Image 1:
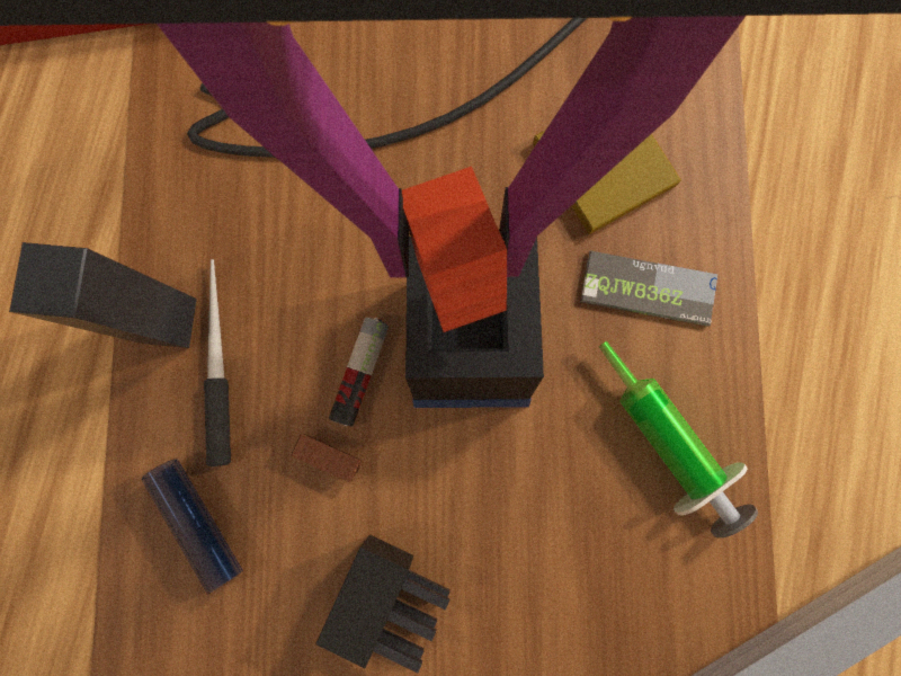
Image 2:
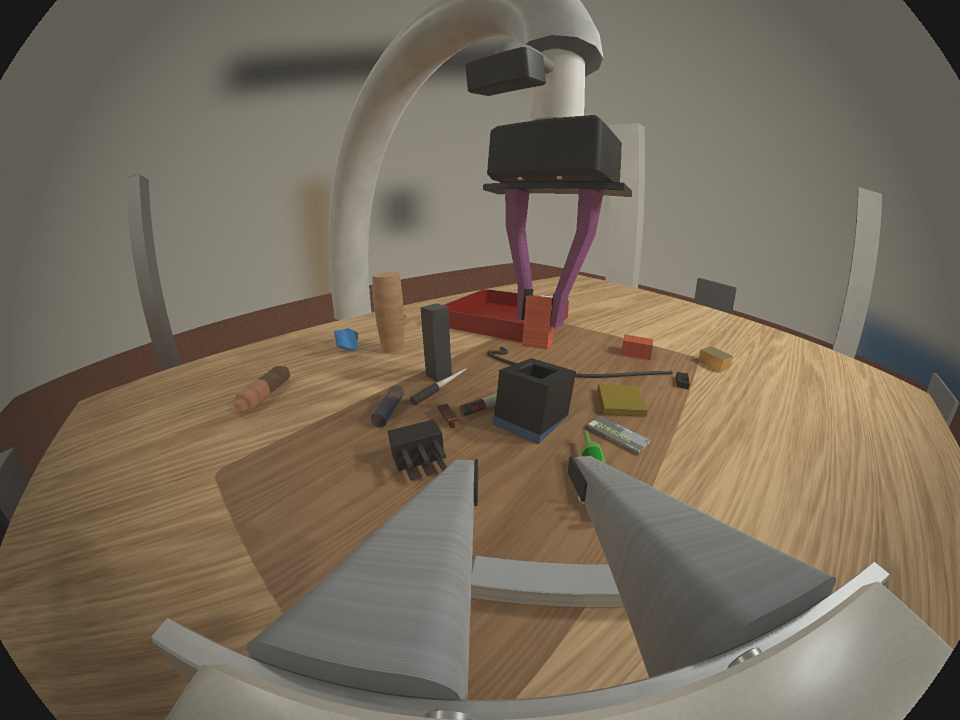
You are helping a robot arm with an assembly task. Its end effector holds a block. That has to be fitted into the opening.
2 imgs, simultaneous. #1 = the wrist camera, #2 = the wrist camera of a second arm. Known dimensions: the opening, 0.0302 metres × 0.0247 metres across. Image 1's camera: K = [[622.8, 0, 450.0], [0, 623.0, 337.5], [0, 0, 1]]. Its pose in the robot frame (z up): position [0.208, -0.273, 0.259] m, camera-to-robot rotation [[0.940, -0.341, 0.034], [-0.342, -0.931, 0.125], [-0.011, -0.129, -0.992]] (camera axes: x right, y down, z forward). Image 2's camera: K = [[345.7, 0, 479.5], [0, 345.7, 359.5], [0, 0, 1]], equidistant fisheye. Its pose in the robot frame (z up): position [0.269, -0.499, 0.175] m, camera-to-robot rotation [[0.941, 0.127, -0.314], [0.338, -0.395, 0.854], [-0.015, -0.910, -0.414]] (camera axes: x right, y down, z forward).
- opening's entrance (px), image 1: (467, 305)
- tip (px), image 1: (461, 285)
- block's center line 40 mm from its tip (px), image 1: (450, 220)
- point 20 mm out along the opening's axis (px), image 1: (468, 285)
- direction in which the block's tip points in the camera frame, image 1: [0.08, 0.33, 0.94]
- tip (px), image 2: (537, 345)
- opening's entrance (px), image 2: (536, 370)
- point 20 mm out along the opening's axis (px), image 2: (539, 347)
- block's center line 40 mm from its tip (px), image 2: (541, 297)
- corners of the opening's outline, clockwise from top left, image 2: (515, 369), (533, 362), (557, 370), (540, 378)
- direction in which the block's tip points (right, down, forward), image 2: [-0.06, 0.97, 0.22]
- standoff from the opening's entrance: 21.2 mm
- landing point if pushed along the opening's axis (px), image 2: (534, 369)
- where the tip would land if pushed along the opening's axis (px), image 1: (460, 306)
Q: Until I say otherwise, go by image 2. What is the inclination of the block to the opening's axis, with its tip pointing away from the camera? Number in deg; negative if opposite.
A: -5
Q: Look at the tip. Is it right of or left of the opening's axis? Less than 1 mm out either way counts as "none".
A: left
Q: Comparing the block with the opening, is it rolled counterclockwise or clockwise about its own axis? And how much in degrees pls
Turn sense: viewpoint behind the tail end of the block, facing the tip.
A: counterclockwise, 19°
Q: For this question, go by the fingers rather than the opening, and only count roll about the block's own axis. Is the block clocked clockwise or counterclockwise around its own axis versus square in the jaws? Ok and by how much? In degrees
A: counterclockwise, 19°
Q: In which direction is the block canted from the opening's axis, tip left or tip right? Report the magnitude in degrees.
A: right, 2°
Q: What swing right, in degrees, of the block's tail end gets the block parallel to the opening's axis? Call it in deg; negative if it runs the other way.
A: +2
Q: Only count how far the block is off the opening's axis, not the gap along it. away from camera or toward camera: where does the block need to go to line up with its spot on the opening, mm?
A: toward camera, 0.7 mm
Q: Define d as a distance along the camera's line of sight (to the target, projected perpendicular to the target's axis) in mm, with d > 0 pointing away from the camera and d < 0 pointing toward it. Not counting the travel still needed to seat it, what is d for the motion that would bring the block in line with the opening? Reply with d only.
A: -0.7
